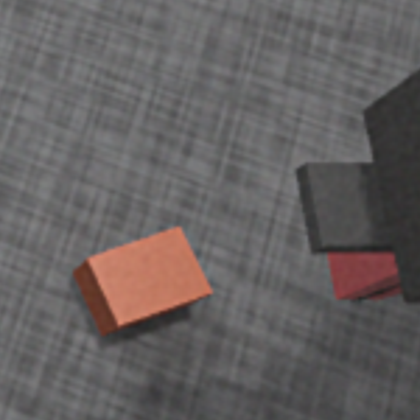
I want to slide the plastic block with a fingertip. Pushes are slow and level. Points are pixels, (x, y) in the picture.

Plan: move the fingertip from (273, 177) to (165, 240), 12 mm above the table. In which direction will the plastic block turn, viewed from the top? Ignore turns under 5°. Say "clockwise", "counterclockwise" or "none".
counterclockwise
